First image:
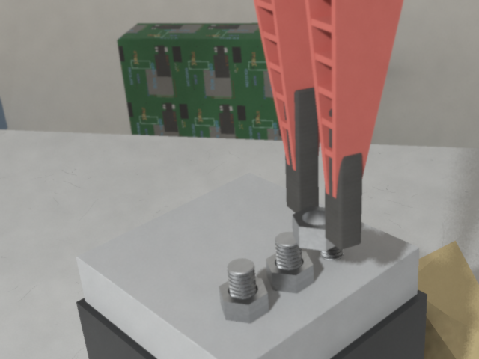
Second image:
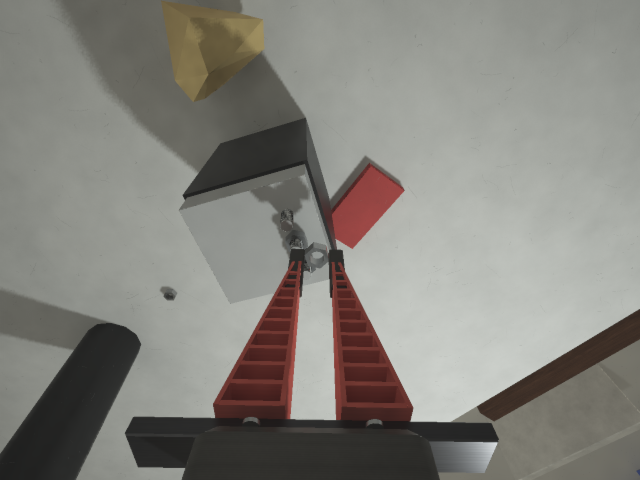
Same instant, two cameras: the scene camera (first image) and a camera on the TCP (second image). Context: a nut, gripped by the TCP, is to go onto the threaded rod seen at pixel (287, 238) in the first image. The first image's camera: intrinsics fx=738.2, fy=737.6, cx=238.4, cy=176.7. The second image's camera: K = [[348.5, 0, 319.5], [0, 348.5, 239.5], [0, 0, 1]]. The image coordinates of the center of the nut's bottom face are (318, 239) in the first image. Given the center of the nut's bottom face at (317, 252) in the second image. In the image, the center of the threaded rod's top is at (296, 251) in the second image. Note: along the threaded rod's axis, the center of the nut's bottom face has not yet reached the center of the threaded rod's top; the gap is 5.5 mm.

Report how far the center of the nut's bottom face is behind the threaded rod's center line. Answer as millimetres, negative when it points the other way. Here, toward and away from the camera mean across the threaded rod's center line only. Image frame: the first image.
-9.6
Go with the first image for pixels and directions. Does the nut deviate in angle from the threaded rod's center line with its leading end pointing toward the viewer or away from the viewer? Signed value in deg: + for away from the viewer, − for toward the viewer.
-4
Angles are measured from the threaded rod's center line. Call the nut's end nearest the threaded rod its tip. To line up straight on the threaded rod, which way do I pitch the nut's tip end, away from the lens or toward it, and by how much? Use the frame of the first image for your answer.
Away from the lens, 4°
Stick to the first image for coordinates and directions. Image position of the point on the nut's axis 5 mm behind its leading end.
(318, 223)
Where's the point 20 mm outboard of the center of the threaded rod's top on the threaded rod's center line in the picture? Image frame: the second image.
(295, 271)
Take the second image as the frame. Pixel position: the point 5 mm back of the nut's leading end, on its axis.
(316, 256)
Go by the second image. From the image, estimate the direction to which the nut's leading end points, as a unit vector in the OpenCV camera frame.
[0.00, -0.47, 0.88]
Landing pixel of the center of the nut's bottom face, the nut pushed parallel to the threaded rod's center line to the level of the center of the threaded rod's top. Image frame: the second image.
(316, 247)
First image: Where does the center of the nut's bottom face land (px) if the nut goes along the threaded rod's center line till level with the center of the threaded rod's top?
(318, 255)
